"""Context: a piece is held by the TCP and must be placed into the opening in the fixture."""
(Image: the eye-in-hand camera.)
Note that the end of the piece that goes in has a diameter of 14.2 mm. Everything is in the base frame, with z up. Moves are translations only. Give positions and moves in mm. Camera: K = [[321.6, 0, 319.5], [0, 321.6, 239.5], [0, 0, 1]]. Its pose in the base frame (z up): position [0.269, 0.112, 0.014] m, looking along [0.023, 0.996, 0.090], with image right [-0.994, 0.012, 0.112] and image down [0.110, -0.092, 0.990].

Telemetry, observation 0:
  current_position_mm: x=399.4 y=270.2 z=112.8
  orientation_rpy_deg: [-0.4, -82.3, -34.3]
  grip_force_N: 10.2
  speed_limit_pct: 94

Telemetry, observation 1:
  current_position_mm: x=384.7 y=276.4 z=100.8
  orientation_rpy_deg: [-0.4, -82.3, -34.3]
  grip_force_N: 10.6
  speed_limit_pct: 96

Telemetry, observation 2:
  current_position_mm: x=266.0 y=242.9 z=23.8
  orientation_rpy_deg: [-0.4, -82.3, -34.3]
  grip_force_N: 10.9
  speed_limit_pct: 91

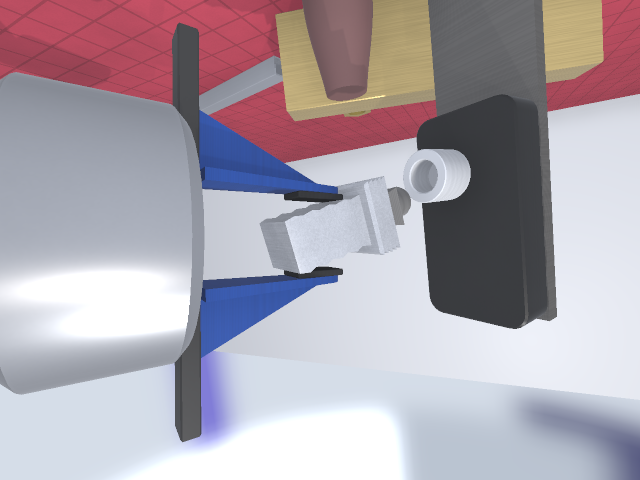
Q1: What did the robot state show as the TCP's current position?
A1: x=266.0 y=242.9 z=23.8

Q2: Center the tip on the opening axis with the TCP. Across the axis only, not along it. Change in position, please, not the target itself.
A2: x=-5.0 y=-7.4 z=-9.7
